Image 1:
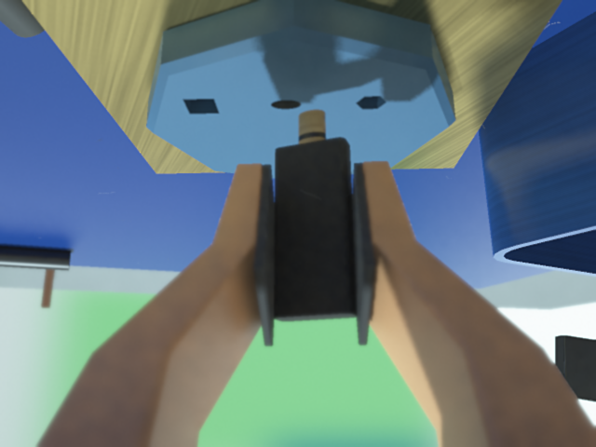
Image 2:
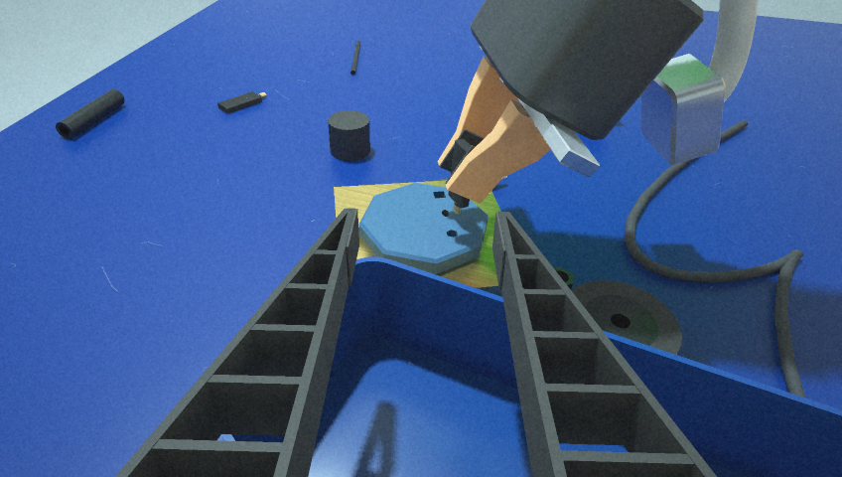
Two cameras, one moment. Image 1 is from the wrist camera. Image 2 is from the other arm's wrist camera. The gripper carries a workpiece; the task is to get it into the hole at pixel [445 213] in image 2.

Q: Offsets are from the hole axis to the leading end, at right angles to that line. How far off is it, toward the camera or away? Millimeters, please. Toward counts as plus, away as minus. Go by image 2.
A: +3.7 mm
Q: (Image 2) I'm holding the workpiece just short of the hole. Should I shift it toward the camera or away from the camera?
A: I should shift it away from the camera.
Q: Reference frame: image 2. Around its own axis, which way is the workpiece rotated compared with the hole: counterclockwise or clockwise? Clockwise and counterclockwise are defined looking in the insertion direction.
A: Counterclockwise
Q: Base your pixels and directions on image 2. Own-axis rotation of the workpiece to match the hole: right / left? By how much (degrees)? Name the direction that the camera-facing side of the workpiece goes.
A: 19° left
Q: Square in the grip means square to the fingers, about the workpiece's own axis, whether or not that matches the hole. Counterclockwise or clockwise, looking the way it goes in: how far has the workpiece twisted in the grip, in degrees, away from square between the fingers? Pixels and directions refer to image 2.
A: counterclockwise, 19 degrees
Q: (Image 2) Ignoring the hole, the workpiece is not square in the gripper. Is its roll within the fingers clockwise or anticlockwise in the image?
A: Anticlockwise
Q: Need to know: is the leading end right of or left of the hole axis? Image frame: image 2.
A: Right
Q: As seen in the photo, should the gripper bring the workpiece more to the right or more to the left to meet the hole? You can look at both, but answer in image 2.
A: It should bring it more to the left.
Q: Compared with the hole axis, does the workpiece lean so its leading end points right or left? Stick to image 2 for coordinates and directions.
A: Left
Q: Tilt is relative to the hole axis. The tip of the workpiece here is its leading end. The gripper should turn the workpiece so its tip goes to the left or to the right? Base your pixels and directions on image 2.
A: So the tip goes to the right.
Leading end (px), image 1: [311, 113]
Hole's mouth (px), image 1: [286, 104]
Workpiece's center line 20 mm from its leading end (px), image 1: [313, 217]
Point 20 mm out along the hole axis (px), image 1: [286, 202]
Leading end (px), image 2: [456, 211]
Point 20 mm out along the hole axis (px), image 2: [448, 180]
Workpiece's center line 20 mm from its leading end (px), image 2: [461, 177]
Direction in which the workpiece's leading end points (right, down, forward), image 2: [-0.07, 0.77, 0.63]
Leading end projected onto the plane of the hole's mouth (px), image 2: [456, 218]
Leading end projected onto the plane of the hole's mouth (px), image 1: [311, 92]
